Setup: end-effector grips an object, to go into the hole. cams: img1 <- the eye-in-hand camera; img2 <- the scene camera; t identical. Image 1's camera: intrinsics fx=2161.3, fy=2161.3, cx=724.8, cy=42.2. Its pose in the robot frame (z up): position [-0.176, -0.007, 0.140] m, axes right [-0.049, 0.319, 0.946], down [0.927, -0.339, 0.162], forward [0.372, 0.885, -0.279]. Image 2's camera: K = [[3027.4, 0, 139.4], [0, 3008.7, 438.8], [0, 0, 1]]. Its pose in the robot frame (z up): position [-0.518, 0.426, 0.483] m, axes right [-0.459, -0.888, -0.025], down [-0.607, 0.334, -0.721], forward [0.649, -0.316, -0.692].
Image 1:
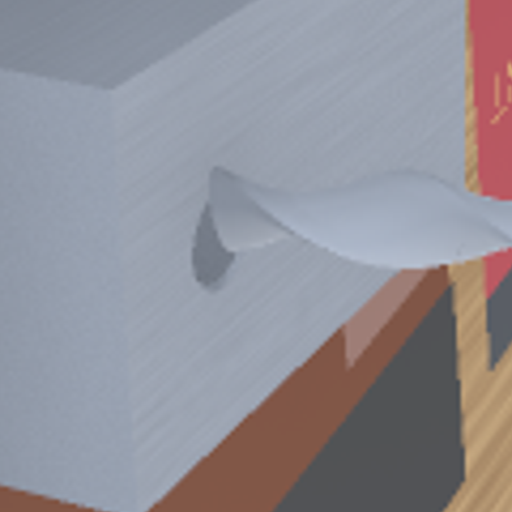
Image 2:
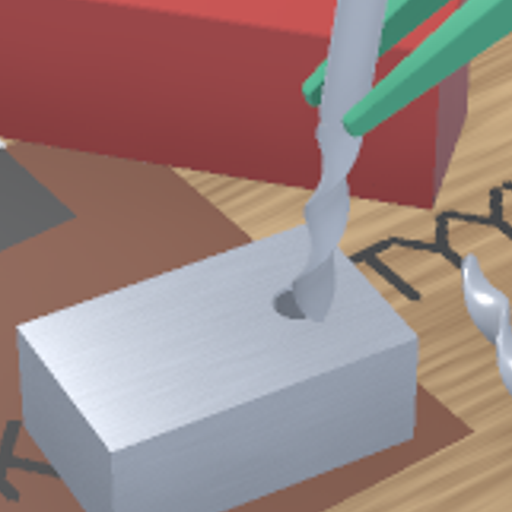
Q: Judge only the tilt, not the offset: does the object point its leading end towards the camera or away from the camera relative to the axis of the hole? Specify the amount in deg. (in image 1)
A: away, 6°
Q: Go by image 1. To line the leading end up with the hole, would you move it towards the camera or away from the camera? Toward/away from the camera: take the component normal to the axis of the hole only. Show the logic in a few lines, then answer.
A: Image 1: leading end at [224, 209], hole at [222, 237]
Image 2: leading end at [309, 307], hole at [297, 302]
Let g be the gap along the axis, d the offset away from image 1's camera, and s the offset downward in image 1
s ≈ -2.8 mm
In image 1 it looks -0.5 mm out along the axis: 0.88 g + 0.47 d = -0.5
In image 2 it looks 2.8 mm across the axis (right is positive): -1.0 d + 0.01 s = 2.8
Solving: g = 0.9 mm, d = -2.8 mm
Answer: away
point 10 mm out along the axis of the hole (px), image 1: [308, 255]
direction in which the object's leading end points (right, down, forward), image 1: [-0.94, -0.02, 0.35]
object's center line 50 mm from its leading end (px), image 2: [335, 154]
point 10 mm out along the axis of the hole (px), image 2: [297, 268]
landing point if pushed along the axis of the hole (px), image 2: [309, 310]
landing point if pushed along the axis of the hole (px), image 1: [216, 207]
